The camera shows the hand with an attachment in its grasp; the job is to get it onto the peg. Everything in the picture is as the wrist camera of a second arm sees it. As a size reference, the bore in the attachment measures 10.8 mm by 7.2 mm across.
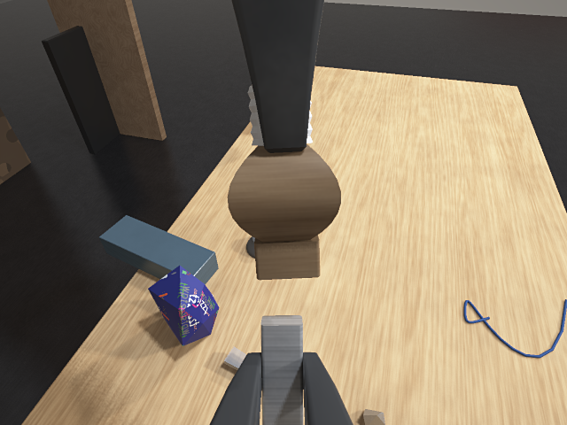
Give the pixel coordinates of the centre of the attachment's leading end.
x=288, y=269
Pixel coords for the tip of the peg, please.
x=281, y=320
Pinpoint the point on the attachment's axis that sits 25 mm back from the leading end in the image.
x=283, y=172
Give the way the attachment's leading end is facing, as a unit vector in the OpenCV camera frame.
[0.05, 0.97, 0.25]
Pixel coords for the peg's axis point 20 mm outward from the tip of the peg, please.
x=281, y=243
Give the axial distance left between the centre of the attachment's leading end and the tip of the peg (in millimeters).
13 mm
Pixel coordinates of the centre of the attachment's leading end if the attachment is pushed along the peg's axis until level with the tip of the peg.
x=288, y=320
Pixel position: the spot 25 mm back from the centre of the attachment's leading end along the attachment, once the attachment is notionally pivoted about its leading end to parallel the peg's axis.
x=287, y=171
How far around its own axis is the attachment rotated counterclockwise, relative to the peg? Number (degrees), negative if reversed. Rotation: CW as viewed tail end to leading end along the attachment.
0
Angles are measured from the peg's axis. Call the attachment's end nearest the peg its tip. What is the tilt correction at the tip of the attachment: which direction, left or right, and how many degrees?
Left, 2°
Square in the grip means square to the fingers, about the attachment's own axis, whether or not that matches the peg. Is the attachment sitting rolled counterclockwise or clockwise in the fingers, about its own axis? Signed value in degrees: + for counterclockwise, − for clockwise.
0
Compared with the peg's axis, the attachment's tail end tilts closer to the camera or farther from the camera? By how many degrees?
Closer, 9 degrees
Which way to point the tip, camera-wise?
Toward the camera.
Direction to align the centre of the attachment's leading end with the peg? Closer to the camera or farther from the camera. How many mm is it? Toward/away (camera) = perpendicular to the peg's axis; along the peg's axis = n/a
0 mm
